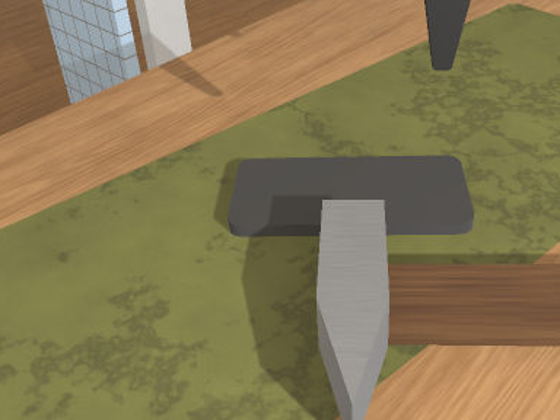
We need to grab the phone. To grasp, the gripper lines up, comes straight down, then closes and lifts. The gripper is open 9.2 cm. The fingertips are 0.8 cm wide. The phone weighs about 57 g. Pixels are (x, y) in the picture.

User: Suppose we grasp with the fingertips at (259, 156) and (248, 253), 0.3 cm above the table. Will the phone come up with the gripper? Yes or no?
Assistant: Yes
